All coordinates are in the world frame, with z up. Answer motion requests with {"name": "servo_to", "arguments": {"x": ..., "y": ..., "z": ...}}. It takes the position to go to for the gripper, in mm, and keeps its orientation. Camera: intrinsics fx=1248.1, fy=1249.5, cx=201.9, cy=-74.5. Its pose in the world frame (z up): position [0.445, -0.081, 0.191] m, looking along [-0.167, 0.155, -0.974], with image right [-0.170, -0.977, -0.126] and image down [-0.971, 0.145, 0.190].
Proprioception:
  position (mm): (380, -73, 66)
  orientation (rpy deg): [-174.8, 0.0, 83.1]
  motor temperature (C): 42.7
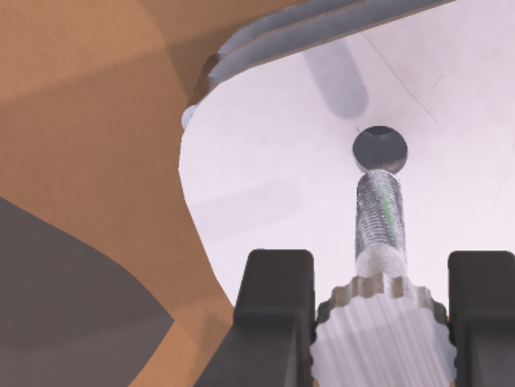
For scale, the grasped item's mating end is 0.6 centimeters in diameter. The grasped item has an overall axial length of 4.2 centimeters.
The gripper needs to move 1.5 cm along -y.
{"name": "servo_to", "arguments": {"x": 380, "y": -88, "z": 66}}
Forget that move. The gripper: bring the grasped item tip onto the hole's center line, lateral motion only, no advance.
{"name": "servo_to", "arguments": {"x": 382, "y": -74, "z": 66}}
